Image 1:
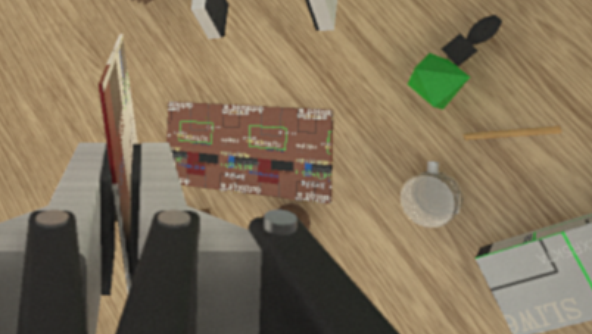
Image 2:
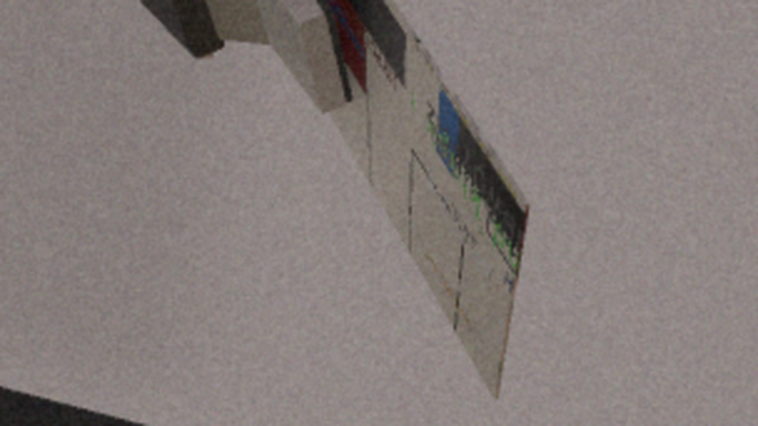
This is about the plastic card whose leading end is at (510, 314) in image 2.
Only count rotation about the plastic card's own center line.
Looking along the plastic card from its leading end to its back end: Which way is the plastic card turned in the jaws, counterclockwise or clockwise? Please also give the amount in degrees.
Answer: Clockwise, 8°

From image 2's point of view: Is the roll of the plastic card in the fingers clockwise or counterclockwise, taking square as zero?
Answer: Clockwise
